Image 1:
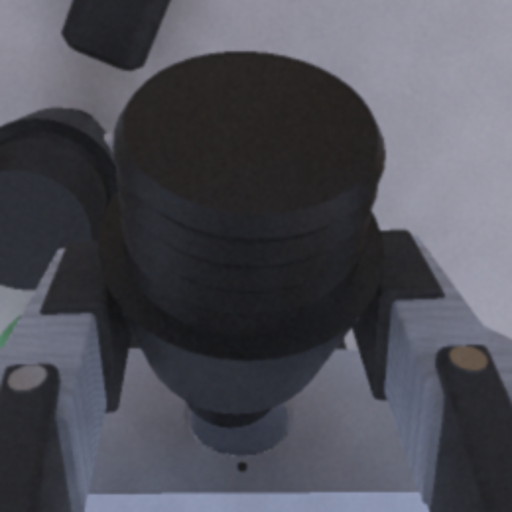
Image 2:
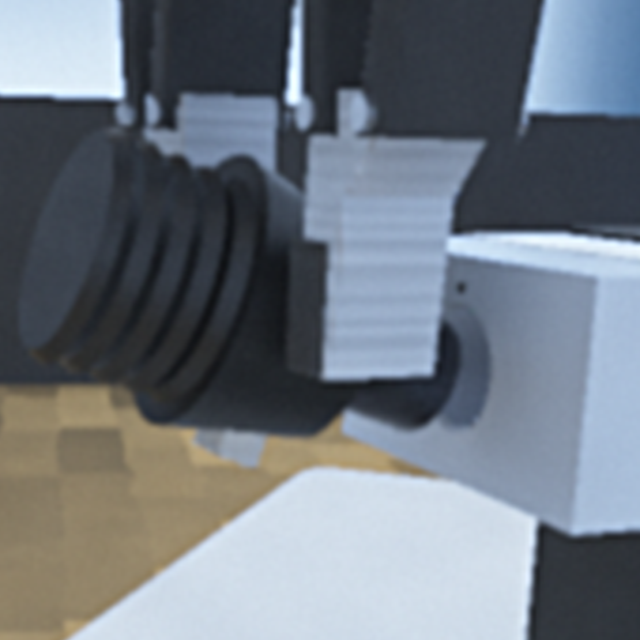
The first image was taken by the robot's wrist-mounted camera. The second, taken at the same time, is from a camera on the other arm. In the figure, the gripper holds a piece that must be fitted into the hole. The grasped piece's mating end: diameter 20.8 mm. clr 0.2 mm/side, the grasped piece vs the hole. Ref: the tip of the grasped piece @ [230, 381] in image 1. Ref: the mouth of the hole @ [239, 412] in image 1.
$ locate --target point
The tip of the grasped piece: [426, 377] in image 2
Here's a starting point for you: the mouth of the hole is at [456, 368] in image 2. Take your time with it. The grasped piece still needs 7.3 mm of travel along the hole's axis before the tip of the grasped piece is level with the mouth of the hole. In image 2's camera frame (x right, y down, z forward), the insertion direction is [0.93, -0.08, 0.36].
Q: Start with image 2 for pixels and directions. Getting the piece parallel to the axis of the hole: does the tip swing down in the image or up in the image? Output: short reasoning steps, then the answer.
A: Tip at [426, 377]
50 mm back along its center line: [176, 283]
If it were straight, that would be at [157, 387]
The difference has a component of 102.6 px up in the image
At about 6.25 px/mm, that's 102.6 / 6.25 = 16.4 mm
Its back end leans asin(16.4 / 50) = 19° that way, so its tip points down in the image
So: Up
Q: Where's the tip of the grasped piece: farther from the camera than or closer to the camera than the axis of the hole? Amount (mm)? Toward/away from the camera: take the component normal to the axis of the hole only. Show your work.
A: Image 2: tip at [426, 377], hole at [456, 368]
Image 1: tip at [230, 381], hole at [239, 412]
Let g be the gap along the axis, d the offset away from image 2's camera, and s the offset downward in image 2
s ≈ 1.3 mm
In image 2 it looks 5.3 mm out along the axis: 0.86 g + 0.51 d = 5.3
In image 1 it looks -2.2 mm across the axis (right is positive): 0.97 d - 0.26 s = -2.2
Solving: g = 7.3 mm, d = -1.9 mm
So: 1.9 mm closer
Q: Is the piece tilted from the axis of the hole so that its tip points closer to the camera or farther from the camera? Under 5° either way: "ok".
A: ok
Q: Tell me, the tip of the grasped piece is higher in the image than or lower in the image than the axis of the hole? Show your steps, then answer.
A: Tip at [426, 377], hole at [456, 368]
Gap along the axis ≈ 7.3 mm
Pushed straight in, it lands at [461, 376]
Its miss has a component of 7.6 px down in the image
Scale that way ≈ 5.64 px/mm
Offset = 7.6 / 5.64 = 1.3 mm
So: Lower
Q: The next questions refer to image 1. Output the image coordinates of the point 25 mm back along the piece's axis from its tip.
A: [235, 311]
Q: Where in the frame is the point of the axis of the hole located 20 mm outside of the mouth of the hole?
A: [243, 334]
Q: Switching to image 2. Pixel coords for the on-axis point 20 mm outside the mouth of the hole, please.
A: [356, 372]
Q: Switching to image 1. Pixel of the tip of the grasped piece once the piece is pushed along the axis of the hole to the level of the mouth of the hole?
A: [228, 408]
